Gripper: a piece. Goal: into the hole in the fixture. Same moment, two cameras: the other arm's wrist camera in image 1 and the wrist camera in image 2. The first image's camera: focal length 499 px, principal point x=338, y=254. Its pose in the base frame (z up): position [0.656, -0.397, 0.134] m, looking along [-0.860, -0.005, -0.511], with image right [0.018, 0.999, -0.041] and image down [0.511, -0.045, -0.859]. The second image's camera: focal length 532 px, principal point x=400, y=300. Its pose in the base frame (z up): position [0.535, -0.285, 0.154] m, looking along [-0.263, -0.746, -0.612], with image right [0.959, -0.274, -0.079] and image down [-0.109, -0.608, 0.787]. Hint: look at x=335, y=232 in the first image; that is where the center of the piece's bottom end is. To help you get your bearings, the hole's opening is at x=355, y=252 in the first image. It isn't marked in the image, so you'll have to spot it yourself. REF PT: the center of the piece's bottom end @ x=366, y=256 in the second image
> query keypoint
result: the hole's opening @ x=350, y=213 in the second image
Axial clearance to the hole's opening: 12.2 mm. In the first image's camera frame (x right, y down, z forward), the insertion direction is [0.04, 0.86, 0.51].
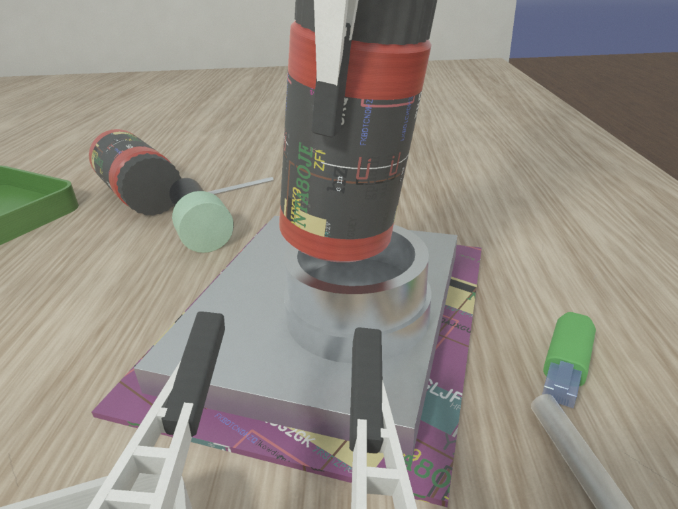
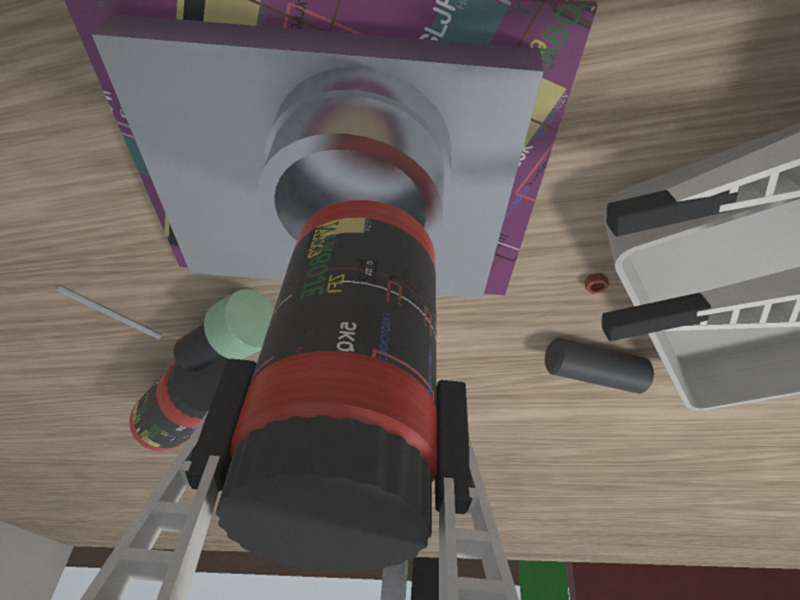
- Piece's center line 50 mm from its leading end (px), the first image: x=351, y=107
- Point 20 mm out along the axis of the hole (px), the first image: x=354, y=208
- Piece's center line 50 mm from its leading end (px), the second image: x=347, y=380
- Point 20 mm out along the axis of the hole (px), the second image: x=341, y=259
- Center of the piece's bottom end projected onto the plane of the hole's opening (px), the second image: x=370, y=229
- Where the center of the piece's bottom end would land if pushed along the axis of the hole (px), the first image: x=336, y=258
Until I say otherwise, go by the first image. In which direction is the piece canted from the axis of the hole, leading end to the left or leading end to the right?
Left
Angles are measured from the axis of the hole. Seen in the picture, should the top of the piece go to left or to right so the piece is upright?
left
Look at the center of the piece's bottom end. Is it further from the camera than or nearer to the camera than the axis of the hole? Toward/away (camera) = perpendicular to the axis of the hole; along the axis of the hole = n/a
Nearer
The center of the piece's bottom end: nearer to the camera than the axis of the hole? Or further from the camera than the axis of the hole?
Nearer
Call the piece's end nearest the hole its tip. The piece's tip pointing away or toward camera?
away
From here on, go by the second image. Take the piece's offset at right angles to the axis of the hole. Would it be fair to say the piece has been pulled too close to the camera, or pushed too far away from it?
pushed
